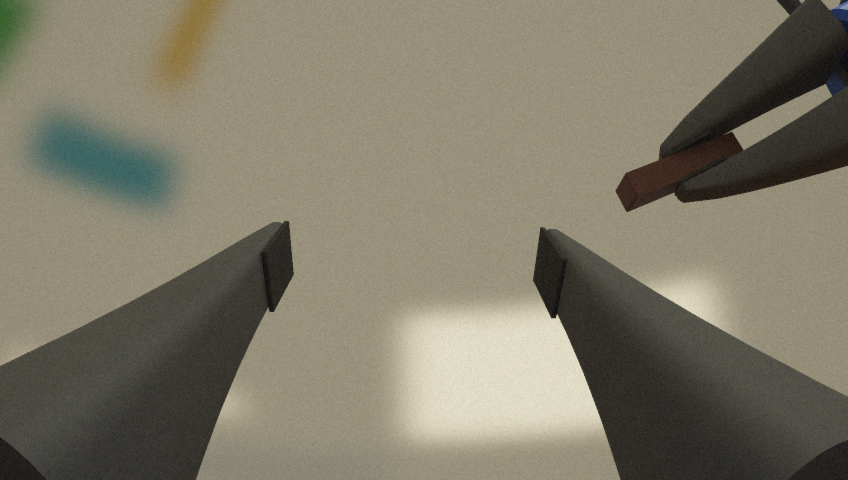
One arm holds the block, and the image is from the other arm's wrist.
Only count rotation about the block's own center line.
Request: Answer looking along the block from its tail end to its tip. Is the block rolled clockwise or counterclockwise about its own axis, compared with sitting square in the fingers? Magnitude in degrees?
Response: 0°

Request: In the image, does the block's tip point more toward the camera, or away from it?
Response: toward
